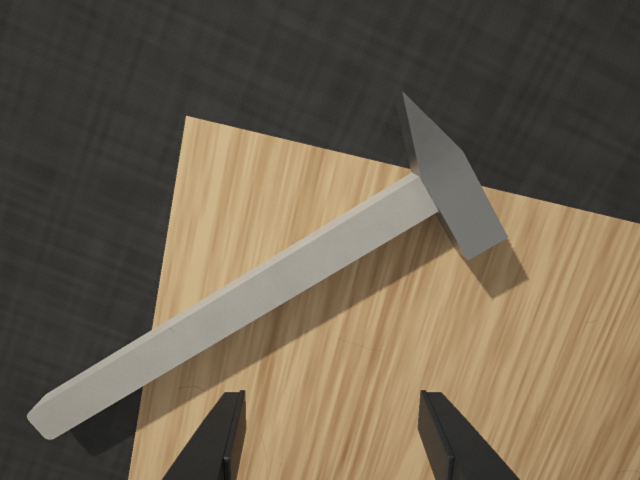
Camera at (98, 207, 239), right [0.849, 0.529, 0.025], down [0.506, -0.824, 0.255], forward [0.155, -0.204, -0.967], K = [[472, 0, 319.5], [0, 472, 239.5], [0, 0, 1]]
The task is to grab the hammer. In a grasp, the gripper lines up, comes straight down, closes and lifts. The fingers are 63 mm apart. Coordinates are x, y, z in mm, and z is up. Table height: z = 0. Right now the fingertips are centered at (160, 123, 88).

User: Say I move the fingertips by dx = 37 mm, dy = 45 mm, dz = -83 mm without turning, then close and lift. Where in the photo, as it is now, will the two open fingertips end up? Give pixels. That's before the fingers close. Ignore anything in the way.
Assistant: (370, 282) and (488, 283)

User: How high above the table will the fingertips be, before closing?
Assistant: 5 mm

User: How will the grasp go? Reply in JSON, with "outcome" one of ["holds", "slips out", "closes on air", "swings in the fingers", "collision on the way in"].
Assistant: {"outcome": "closes on air"}
